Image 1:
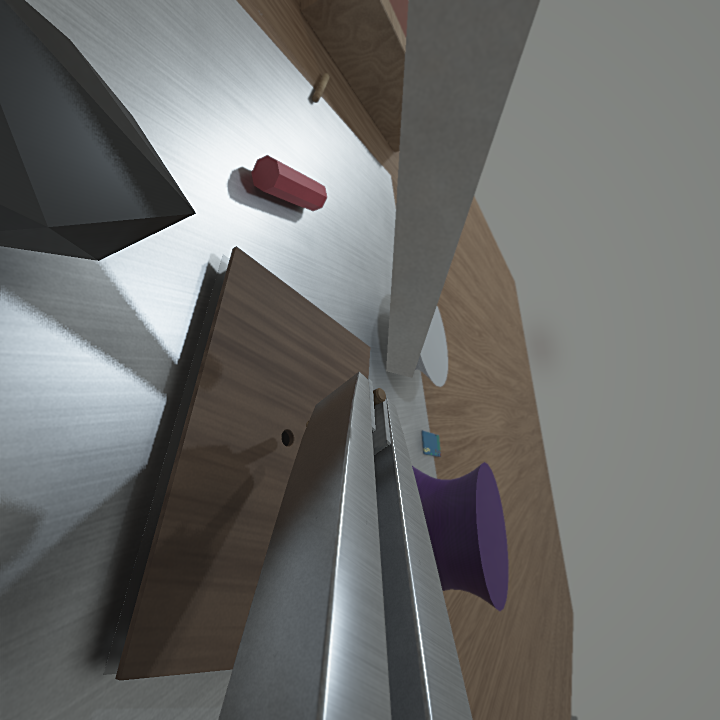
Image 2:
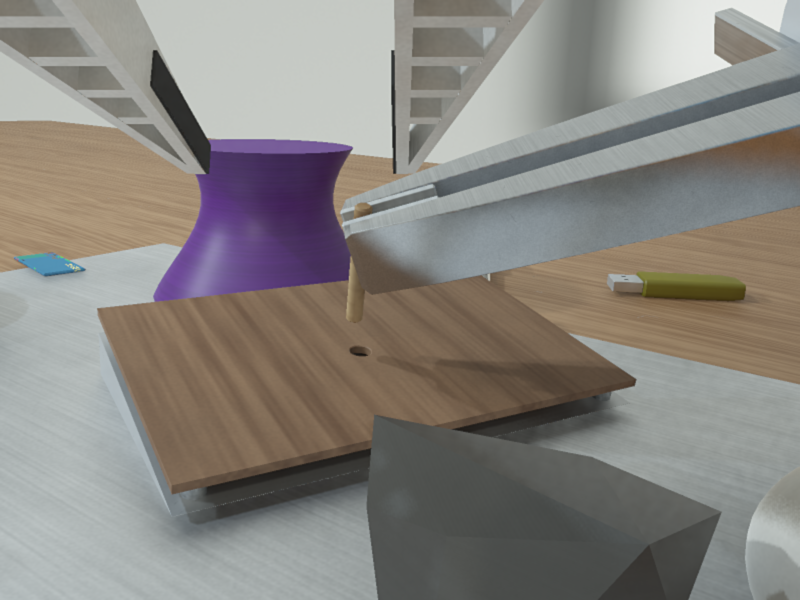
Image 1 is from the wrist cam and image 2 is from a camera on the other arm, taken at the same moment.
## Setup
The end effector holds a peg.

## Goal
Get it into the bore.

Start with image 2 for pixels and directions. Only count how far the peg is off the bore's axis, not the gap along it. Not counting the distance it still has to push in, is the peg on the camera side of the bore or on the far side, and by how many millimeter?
On the camera side, 0.8 mm.
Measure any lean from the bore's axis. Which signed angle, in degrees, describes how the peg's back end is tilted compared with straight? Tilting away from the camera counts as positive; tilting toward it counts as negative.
-10°
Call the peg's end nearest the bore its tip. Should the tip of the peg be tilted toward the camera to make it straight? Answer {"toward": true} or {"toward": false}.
{"toward": true}
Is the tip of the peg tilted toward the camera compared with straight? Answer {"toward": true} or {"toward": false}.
{"toward": false}
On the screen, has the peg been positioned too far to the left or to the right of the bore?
It has been positioned too far to the left.
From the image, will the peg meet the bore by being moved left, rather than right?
No
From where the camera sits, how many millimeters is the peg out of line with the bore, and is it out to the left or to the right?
2.4 mm, to the left
